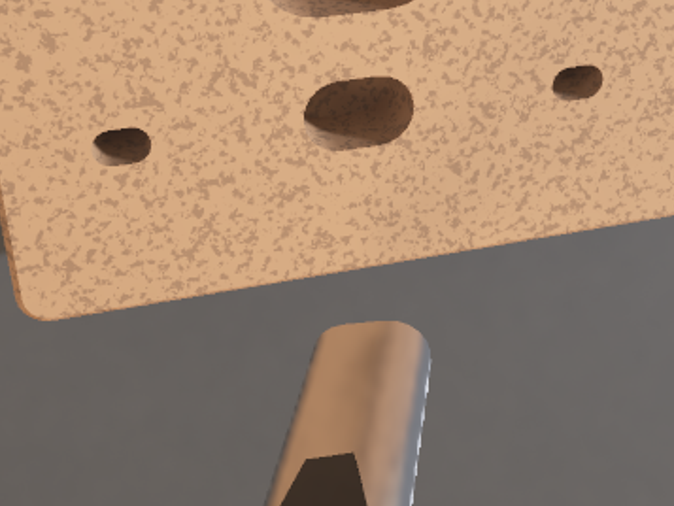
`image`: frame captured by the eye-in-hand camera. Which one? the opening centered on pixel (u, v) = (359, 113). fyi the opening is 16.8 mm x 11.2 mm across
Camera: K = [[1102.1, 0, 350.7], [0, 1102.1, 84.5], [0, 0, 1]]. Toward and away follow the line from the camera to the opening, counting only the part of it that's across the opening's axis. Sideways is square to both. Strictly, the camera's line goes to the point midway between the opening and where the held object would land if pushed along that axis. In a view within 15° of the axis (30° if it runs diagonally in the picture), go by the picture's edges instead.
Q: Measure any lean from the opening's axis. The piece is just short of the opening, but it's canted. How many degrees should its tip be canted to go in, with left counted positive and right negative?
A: +19°

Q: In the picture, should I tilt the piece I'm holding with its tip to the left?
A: Yes

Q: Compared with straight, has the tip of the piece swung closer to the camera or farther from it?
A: farther

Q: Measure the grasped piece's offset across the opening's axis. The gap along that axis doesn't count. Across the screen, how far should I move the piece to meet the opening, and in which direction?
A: 14.3 mm to the right

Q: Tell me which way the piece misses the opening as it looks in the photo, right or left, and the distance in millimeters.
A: Left, 14.3 millimeters

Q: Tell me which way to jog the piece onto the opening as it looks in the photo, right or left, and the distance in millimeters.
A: Right, 14.3 millimeters

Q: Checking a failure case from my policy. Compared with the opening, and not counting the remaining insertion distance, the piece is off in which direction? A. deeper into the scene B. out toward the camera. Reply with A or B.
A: A

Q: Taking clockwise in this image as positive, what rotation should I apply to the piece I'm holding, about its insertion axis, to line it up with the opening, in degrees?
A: +8°

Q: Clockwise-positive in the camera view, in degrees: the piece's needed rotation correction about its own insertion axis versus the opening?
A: 8°

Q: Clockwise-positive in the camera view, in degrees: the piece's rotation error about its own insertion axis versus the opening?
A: -8°
